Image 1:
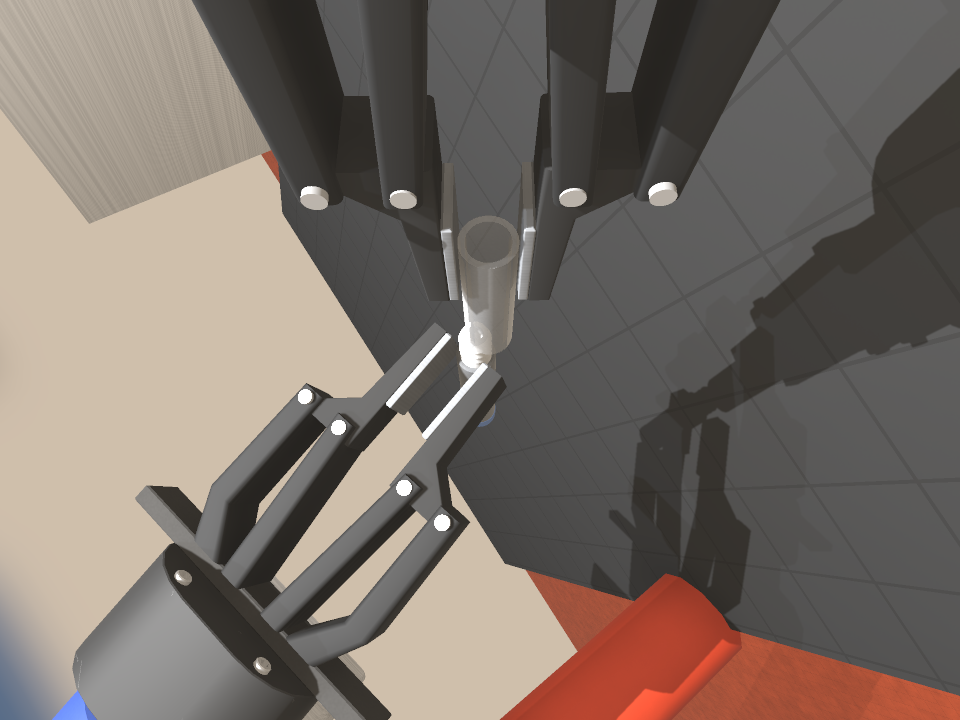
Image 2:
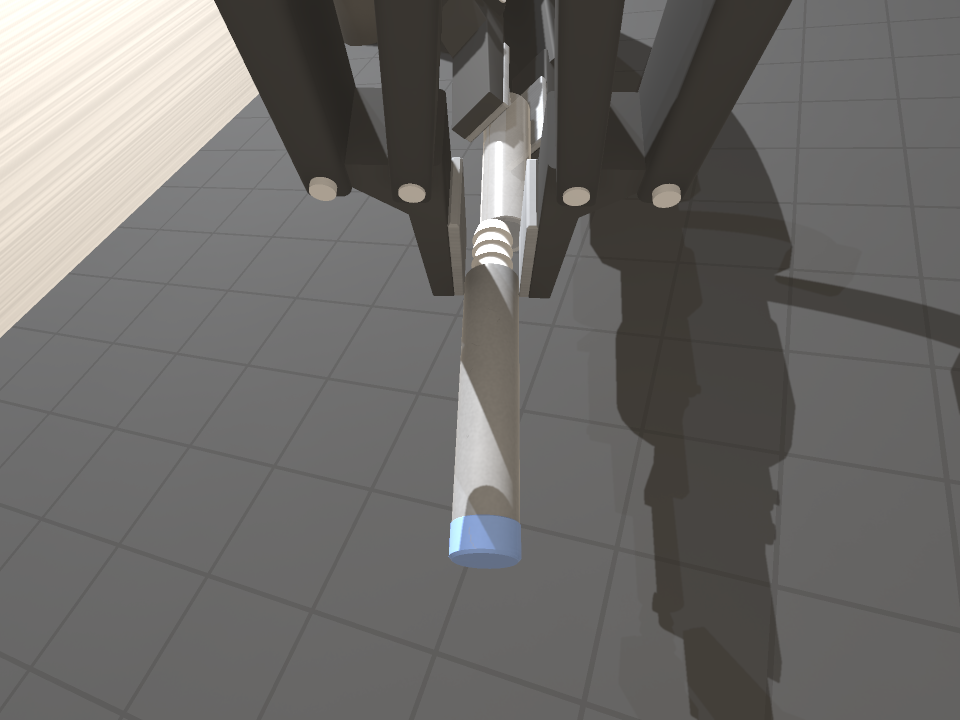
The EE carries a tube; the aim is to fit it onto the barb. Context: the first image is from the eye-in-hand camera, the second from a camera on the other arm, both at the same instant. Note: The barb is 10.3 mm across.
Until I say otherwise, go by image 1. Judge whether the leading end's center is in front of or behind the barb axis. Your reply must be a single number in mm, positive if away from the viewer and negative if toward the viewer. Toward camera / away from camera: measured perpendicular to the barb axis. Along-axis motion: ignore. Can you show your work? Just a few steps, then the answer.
Image 1: leading end at [489, 333], barb at [474, 333]
Image 2: leading end at [506, 235], barb at [493, 230]
Let g be the gap along the axis, d the offset away from image 1's camera, and s the offset to the right in image 1
s ≈ 4.3 mm
In image 1 it looks -0.3 mm out along the axis: 0.41 g + 0.91 d - 0.03 s = -0.3
In image 2 it looks -1.3 mm out along the axis: 0.72 g - 0.5 d - 0.47 s = -1.3
Solving: g = 0.7 mm, d = -0.5 mm
Answer: -0.5
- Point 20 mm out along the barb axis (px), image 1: [472, 303]
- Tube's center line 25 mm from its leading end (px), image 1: [488, 294]
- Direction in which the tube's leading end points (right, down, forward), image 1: [0.02, 0.37, 0.93]
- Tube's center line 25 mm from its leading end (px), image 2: [506, 169]
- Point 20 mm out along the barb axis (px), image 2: [494, 176]
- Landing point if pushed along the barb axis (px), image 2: [506, 237]
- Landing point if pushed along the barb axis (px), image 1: [489, 334]

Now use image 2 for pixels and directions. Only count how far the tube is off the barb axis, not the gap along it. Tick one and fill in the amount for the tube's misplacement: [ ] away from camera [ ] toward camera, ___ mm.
Away from camera, 2.6 mm

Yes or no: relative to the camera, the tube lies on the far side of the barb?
Yes
